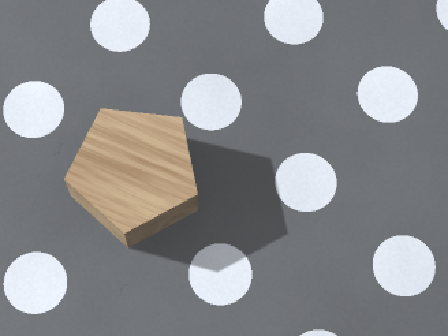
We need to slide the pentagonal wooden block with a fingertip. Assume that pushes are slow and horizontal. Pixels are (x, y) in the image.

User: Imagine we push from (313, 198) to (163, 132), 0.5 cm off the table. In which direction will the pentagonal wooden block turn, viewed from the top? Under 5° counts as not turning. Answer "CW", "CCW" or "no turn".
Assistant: CCW
